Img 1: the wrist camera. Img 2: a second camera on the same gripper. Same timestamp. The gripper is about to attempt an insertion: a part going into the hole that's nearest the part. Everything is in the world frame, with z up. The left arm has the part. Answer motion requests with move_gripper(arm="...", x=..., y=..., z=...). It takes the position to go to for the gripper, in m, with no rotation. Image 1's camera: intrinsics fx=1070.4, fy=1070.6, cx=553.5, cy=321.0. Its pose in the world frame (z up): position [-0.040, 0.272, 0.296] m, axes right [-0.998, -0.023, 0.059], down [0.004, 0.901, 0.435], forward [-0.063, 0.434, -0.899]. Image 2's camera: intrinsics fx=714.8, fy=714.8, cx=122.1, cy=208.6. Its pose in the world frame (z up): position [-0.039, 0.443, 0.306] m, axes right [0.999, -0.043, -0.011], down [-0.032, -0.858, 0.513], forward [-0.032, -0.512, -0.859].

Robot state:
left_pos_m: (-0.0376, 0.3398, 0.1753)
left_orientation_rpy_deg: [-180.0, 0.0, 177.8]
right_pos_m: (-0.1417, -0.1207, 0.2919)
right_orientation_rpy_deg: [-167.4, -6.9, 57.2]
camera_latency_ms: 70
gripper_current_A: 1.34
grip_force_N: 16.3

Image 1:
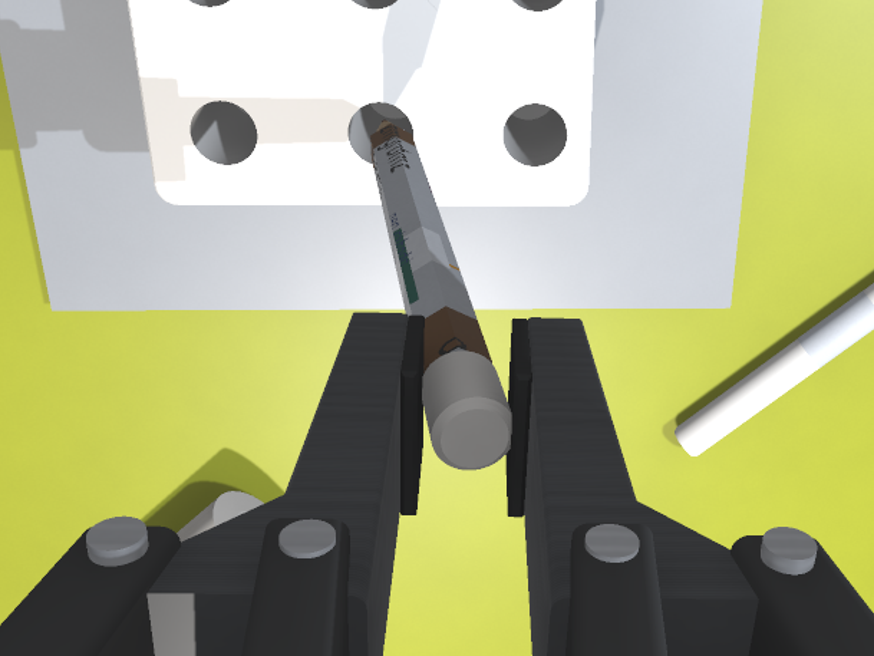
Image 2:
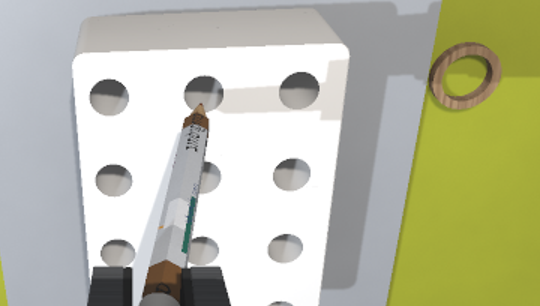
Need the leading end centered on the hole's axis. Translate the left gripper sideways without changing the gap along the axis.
move_gripper(arm="left", x=-0.0365, y=0.3431, z=0.1753)
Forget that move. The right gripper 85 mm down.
move_gripper(arm="right", x=-0.1417, y=-0.1207, z=0.2069)
